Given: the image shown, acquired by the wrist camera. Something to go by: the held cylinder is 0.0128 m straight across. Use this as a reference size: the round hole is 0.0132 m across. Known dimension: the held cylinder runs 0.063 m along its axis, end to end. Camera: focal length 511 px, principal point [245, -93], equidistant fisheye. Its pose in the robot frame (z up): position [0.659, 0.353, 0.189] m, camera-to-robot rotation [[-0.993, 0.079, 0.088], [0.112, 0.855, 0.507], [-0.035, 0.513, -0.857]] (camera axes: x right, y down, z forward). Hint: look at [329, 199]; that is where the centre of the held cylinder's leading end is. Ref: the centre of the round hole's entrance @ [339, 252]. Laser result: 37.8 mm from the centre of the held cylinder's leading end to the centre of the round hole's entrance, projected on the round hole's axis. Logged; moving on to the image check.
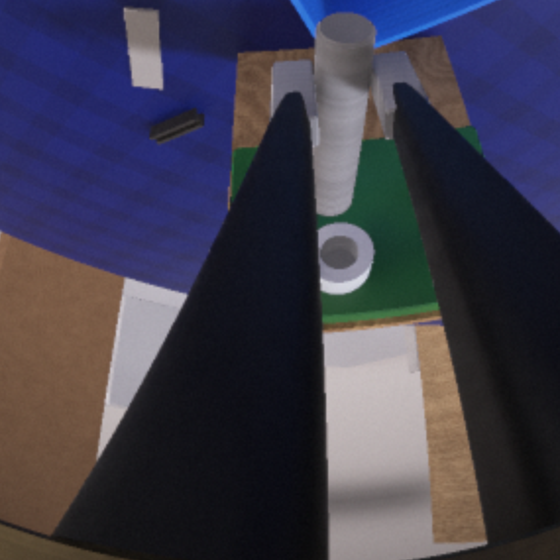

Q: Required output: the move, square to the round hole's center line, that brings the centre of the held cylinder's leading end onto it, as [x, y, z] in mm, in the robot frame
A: [-3.9, 0.0, 3.1]
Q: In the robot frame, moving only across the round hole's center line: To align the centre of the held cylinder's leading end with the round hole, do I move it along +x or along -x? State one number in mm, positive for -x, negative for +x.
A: 3.9
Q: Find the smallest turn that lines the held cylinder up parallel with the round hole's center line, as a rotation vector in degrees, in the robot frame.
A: [-8, 0, 4]
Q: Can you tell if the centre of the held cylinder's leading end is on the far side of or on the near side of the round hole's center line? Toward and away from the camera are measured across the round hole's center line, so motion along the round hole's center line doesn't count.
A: Far side
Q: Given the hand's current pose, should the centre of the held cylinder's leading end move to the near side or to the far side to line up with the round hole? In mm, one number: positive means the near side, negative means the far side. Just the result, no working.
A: 2.6
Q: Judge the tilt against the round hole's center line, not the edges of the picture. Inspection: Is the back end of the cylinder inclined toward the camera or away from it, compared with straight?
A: The back end is inclined 9° away from the camera.
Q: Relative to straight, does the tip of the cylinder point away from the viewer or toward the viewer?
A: toward
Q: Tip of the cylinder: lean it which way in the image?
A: Right
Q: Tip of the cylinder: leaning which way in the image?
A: Left
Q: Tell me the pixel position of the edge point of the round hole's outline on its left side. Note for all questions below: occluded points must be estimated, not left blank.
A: [320, 251]
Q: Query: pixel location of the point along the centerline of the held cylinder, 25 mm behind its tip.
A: [335, 144]
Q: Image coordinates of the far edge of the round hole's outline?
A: [340, 235]
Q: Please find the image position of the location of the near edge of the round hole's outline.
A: [338, 269]
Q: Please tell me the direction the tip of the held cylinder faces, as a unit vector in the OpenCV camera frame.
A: [0.04, 0.92, 0.38]
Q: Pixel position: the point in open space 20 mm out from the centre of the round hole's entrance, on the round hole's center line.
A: [341, 231]
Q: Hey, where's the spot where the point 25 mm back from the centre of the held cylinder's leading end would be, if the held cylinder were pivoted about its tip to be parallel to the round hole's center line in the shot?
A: [330, 156]
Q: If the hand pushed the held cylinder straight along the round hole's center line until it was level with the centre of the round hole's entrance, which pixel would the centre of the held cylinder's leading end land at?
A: [327, 245]
